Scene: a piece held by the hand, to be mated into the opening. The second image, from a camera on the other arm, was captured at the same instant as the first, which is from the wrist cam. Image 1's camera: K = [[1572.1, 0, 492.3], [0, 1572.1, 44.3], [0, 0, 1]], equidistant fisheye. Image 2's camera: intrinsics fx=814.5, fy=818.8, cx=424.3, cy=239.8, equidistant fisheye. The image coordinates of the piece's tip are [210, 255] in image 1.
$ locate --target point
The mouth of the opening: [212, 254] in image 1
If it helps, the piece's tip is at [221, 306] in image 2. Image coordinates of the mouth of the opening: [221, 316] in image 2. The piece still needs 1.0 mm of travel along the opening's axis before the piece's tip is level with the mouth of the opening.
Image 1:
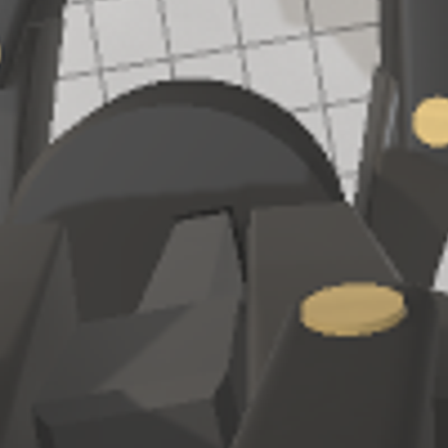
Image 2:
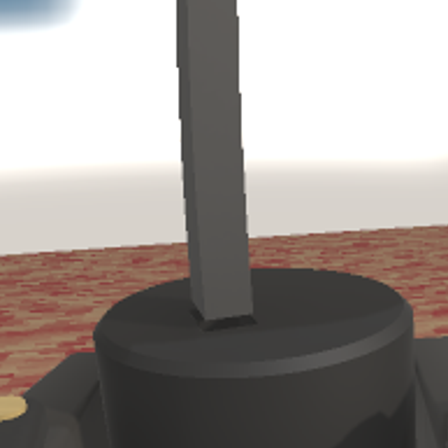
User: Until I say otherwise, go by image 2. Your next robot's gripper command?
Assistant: It's lined up and straight, so guide it straight in.
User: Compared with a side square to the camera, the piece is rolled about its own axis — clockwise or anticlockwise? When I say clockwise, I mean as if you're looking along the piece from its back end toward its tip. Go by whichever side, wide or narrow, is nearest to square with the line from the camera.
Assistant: anticlockwise
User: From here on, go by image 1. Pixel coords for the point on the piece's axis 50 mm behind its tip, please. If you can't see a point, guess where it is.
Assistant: [171, 404]
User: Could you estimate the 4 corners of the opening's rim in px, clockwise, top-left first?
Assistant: [175, 218], [231, 207], [248, 289], [193, 300]
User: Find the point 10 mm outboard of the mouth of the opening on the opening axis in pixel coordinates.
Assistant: [206, 274]
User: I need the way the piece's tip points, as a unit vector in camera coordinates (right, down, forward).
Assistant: [-0.13, -0.04, 0.99]
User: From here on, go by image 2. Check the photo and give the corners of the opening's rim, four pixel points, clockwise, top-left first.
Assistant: [189, 309], [237, 302], [255, 323], [203, 331]
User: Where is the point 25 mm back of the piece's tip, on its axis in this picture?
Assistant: [206, 51]
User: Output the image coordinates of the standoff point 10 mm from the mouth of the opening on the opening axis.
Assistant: [213, 218]
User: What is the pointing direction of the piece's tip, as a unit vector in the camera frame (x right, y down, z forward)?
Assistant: [0.01, 0.97, 0.22]
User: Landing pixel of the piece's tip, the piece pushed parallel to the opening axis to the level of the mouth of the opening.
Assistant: [222, 316]
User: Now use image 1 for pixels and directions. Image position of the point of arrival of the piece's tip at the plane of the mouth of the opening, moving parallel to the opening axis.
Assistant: [211, 254]
